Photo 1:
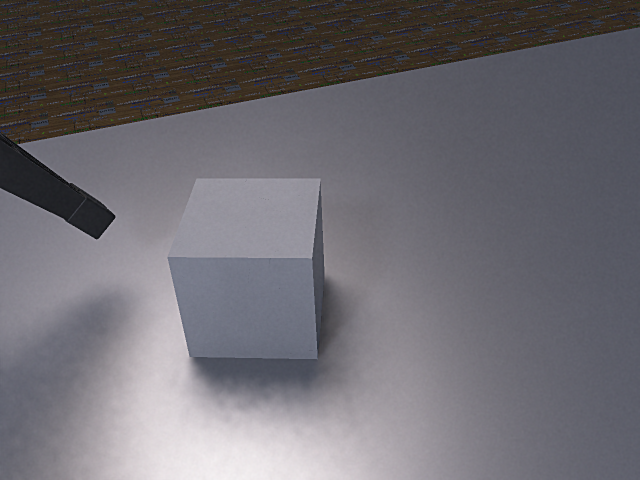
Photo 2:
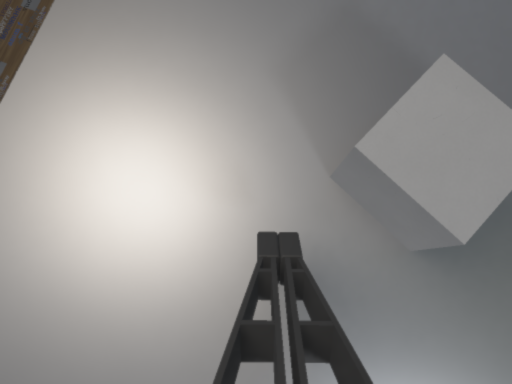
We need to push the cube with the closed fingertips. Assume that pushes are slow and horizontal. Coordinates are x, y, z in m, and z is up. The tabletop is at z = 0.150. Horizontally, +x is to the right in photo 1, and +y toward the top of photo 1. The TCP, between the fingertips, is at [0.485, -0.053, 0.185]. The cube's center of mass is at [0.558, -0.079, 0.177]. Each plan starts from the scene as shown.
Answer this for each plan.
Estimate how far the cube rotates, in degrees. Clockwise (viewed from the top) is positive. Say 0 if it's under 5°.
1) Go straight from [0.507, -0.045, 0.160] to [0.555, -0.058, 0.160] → 32
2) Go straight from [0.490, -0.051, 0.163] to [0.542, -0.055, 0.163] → 18
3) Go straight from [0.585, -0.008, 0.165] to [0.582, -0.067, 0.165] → 34
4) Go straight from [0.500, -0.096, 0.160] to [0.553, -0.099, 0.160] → -34
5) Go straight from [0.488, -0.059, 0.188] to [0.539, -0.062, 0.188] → 13
